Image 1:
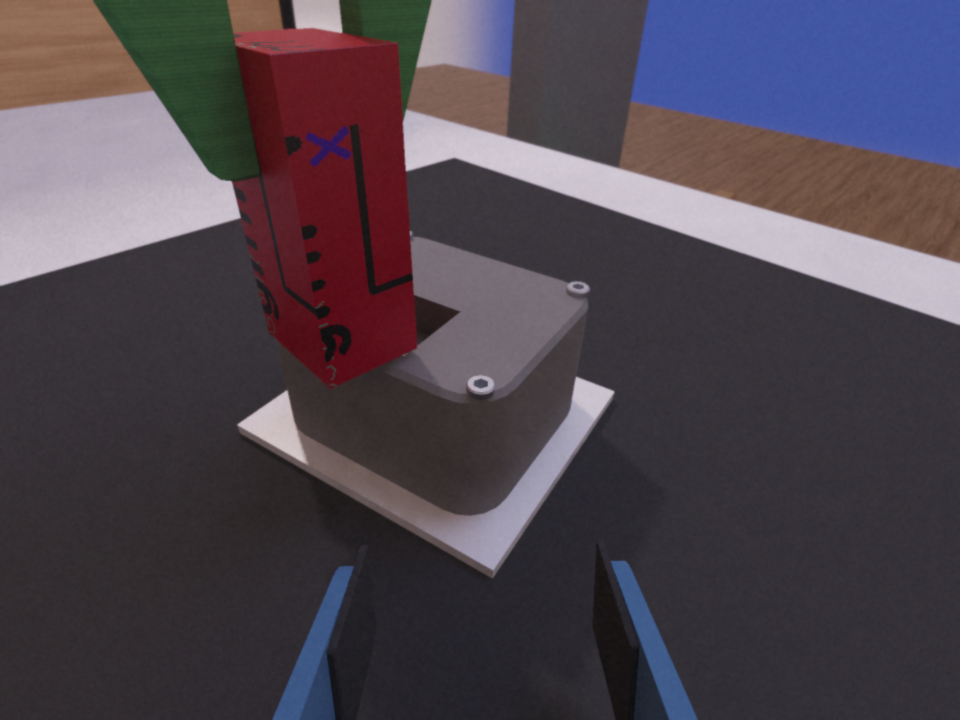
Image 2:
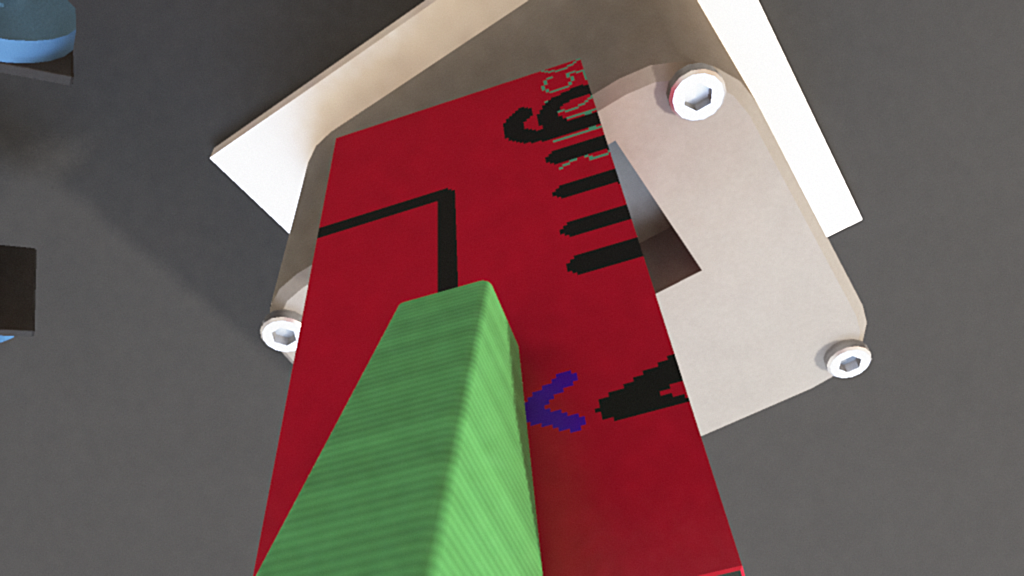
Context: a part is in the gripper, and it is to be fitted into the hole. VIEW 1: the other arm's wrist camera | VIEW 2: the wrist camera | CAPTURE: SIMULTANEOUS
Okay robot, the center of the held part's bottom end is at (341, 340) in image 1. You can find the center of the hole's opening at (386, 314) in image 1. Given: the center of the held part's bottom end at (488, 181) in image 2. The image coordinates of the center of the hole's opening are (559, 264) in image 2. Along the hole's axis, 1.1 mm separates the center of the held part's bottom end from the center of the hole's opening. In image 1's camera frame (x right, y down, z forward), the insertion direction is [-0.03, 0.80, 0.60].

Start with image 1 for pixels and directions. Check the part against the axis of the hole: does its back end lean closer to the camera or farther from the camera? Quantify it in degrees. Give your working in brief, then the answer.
If it were straight, the part would be seen about 56° from end-on
It's seen about 57° from end-on
Its back end leans 57 - 56 = 1° farther from the camera, so its tip points closer to the camera
=> farther, 1 deg
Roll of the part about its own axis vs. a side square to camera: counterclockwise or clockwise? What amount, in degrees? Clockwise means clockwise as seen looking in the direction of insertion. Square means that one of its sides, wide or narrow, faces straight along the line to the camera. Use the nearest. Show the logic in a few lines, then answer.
Across its tip, its midline runs from (297, 359) to (382, 323)
Square to the camera, that would run from (291, 347) to (390, 334)
So it's rolled about 26° counterclockwise
=> counterclockwise, 26 deg
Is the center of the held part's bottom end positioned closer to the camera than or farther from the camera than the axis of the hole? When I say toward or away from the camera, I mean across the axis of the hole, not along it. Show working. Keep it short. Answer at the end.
Image 1: tip at (341, 340), hole at (386, 314)
Image 2: tip at (488, 181), hole at (559, 264)
Let g be the gap along the axis, d the offset away from image 1's camera, and s the offset to the right in image 1
s ≈ -11.9 mm
In image 1 it looks -5.8 mm out along the axis: 0.85 g + 0.53 d + 0.02 s = -5.8
In image 2 it looks -7.2 mm across the axis (right is positive): 0.93 d - 0.36 s = -7.2
Solving: g = 1.2 mm, d = -12.3 mm
=> closer
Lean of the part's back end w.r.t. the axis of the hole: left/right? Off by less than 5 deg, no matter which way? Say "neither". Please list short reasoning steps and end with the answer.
Tip at (341, 340)
50 mm back along its center line: (308, 125)
If it were straight, that would be at (312, 126)
The difference has a component of 4.6 px left
At about 5.38 px/mm, that's 4.6 / 5.38 = 0.9 mm
Its back end leans asin(0.9 / 50) = 1° that way, so its tip points right
=> neither
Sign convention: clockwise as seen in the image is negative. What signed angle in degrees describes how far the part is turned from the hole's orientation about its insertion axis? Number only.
-16
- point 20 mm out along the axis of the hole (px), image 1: (381, 245)
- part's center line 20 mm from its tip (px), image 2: (497, 282)
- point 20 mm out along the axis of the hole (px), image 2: (575, 369)
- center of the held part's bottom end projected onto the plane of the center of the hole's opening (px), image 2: (488, 176)
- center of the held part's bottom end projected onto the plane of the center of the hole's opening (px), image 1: (342, 344)
